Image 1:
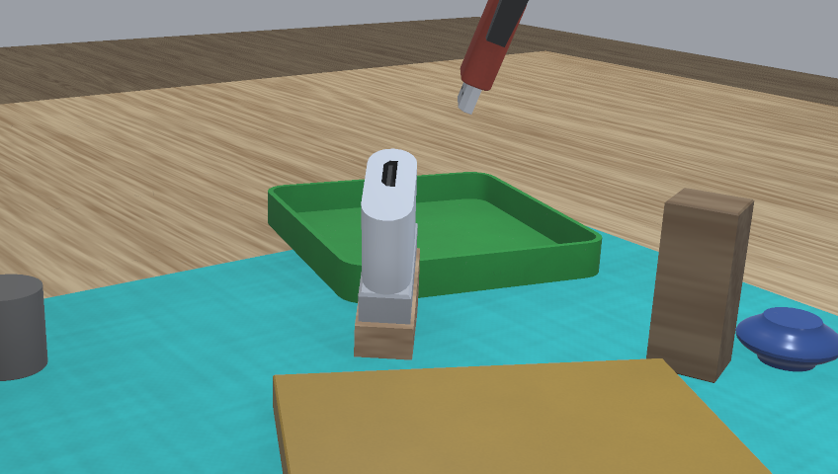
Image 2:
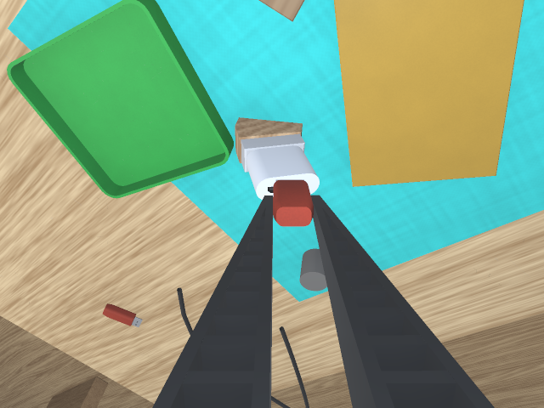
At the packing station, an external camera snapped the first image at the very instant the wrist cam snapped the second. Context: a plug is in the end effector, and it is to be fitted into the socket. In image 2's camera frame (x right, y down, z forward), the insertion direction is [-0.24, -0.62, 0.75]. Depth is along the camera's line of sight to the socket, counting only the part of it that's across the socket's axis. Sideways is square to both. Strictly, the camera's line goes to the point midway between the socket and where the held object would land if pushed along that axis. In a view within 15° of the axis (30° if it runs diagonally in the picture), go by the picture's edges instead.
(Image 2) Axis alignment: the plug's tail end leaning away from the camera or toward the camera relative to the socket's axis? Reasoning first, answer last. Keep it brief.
Tip at (290, 183)
30 mm back along its center line: (292, 204)
If it were straight, that would be at (308, 223)
The difference has a component of 19.0 px toward the camera
At about 1.64 px/mm, that's 19.0 / 1.64 = 11.6 mm
Its tail end leans asin(11.6 / 30) = 23° that way, so its tip points away from the camera
=> toward
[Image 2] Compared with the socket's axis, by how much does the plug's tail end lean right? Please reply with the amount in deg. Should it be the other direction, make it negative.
-6
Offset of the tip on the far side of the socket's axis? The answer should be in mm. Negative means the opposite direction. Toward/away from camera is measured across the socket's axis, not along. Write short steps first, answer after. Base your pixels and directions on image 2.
Image 2: tip at (290, 183), socket at (279, 188)
Image 1: tip at (464, 105), socket at (389, 173)
Let g be the gap along the axis, d the offset away from image 2's camera, and s the offset to the right in image 2
s ≈ 6.4 mm
In image 2 it looks -0.2 mm out along the axis: 0.64 g + 0.77 d - 0.02 s = -0.2
In image 1 it looks 22.0 mm out along the axis: 0.8 g - 0.18 d - 0.57 s = 22.0
Solving: g = 27.0 mm, d = -22.5 mm
=> -22.5
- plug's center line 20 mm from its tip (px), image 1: (488, 48)
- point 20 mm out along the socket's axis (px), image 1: (390, 123)
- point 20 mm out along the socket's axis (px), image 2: (288, 210)
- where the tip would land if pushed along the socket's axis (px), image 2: (276, 155)
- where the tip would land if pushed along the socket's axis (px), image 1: (459, 172)
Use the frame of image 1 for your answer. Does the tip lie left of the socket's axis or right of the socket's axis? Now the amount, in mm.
right, 23.4 mm
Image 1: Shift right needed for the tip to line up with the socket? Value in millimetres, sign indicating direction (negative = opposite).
-23.4
